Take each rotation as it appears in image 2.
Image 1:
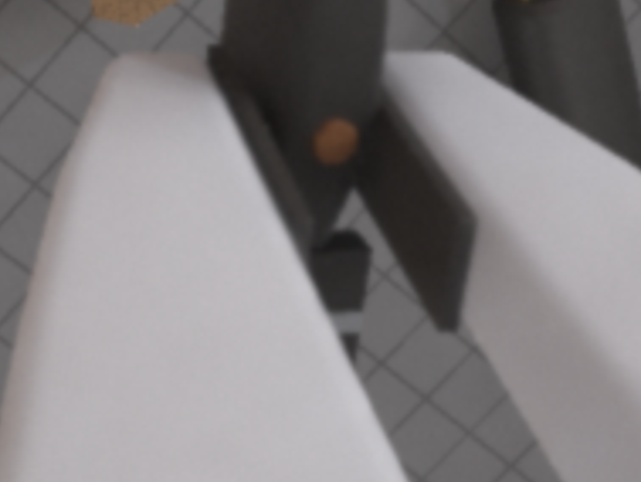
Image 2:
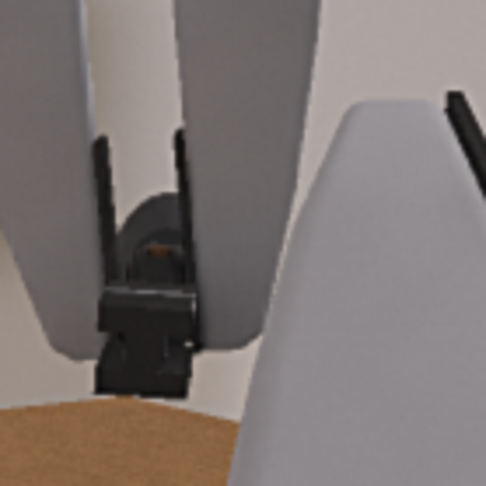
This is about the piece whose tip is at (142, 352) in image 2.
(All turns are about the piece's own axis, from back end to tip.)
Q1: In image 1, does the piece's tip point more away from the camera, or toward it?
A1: Away
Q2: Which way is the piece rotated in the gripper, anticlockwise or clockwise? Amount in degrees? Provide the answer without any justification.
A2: 8° clockwise
